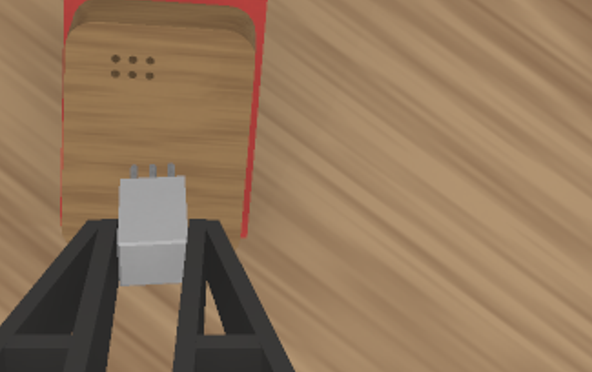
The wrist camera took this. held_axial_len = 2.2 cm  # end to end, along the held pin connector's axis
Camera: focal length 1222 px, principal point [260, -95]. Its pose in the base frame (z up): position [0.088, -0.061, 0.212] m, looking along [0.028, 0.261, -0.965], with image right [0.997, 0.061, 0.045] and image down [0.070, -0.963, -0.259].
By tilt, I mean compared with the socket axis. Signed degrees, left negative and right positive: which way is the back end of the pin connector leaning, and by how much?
+4°
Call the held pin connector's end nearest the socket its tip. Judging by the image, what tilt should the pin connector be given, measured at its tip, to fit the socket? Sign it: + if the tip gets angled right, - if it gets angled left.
4°
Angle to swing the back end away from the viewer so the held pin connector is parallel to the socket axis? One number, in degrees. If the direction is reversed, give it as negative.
5
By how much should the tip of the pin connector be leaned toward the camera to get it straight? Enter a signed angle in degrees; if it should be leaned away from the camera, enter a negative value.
5°
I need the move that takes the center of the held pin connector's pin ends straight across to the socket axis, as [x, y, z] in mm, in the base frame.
[-4.5, 6.9, 5.2]
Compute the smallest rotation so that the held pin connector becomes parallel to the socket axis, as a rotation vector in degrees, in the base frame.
[5, -4, -3]
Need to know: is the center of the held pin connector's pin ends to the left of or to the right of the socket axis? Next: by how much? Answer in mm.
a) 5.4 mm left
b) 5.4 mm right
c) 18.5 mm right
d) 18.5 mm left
b
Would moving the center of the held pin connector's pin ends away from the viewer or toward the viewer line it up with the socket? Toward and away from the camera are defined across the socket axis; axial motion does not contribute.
Toward
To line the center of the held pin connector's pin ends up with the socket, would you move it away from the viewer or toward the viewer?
Toward
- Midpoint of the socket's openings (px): [132, 68]
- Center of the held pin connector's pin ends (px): [152, 175]
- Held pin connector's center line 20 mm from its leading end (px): [153, 256]
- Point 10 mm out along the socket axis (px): [125, 103]
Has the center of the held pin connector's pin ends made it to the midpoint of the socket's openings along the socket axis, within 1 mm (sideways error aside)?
No
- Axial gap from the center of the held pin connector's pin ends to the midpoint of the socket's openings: 14.2 mm
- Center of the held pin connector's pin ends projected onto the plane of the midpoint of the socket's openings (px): [160, 120]
